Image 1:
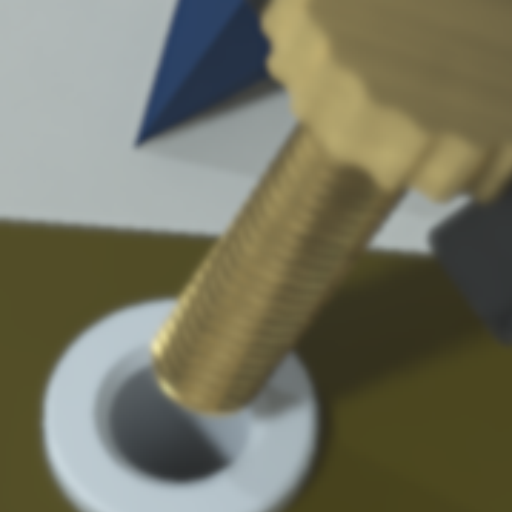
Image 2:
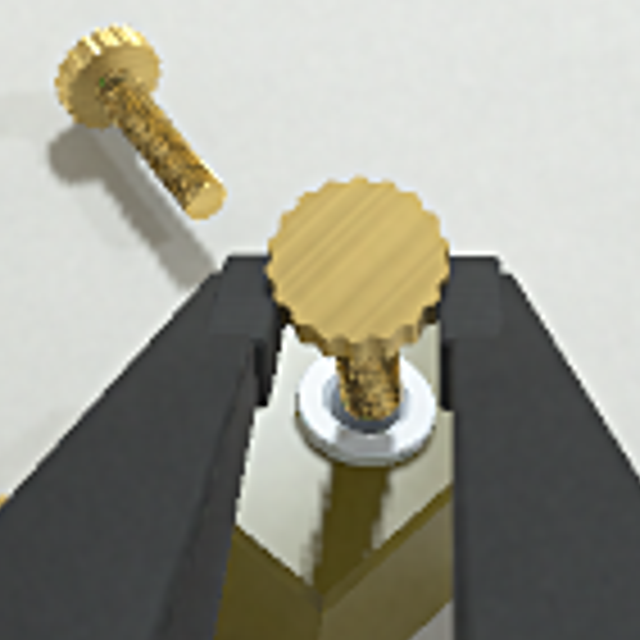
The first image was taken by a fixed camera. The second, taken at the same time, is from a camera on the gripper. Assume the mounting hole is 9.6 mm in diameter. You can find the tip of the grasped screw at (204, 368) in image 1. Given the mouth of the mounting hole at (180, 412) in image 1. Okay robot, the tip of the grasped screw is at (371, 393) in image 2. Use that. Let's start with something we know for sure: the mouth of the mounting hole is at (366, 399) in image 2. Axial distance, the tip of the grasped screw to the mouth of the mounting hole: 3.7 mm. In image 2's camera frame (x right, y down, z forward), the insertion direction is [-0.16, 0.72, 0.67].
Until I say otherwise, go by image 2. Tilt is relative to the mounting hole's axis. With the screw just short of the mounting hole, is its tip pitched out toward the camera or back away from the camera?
Back away from the camera

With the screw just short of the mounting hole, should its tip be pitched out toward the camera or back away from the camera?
Out toward the camera

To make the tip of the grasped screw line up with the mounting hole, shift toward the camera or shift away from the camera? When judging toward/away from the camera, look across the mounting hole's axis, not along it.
Away

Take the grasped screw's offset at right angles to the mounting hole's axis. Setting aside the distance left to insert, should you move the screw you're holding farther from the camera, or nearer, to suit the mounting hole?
Farther

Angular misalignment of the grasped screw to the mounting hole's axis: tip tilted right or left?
Right

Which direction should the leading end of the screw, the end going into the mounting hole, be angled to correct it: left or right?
left

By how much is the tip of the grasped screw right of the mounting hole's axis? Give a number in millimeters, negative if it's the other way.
0.4
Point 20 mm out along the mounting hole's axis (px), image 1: (184, 248)
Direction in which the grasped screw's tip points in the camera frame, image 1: [-0.35, 0.57, 0.74]
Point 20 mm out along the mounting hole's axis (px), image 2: (388, 292)
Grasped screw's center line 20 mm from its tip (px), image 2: (364, 329)
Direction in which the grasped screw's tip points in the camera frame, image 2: [0.01, 0.47, 0.88]
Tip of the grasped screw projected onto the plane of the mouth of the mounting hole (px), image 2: (367, 411)
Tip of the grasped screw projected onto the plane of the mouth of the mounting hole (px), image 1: (203, 396)

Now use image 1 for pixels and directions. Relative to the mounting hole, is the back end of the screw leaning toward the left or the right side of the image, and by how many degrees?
Toward the right side, 21 degrees
